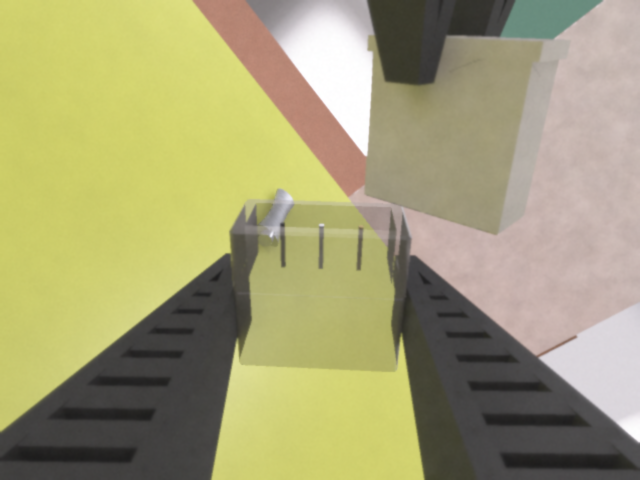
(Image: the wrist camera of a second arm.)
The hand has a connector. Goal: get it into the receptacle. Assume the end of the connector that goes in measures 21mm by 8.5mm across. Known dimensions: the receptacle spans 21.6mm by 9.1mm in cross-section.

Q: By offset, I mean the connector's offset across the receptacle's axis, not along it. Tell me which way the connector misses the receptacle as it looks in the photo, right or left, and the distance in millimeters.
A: Right, 17.1 millimeters
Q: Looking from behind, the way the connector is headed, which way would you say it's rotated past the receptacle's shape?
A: Clockwise.
